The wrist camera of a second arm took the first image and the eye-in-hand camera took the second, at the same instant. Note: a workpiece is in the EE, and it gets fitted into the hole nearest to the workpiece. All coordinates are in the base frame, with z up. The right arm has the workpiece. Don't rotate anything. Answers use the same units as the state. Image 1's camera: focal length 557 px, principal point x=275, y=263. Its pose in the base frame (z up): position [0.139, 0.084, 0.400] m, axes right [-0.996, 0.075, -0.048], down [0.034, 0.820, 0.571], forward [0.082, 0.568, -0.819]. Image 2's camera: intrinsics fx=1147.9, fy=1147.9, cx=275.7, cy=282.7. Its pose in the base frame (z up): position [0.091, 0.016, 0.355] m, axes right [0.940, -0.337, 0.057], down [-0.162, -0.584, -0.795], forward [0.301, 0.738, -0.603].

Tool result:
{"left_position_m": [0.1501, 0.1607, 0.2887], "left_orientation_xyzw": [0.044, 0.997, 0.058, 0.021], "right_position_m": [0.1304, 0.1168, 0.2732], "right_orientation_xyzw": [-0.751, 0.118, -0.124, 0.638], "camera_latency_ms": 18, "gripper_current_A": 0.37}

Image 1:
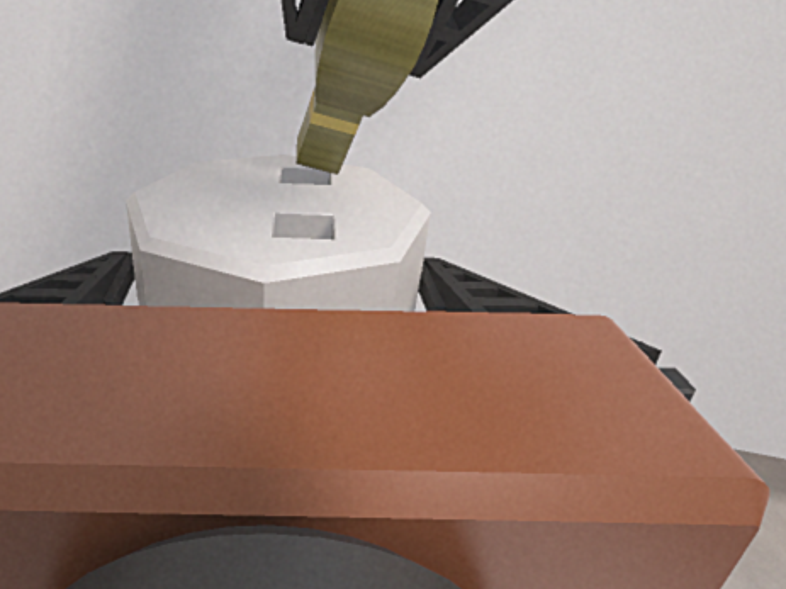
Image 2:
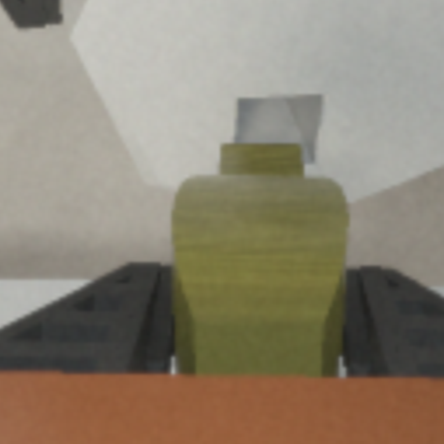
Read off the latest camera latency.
18 ms
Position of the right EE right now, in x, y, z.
[0.1304, 0.1168, 0.2732]
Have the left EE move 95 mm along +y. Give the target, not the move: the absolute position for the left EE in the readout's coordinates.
[0.1501, 0.2557, 0.2887]
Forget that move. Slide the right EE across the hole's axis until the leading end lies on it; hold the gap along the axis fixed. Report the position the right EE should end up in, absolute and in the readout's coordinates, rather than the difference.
[0.1330, 0.1160, 0.2785]
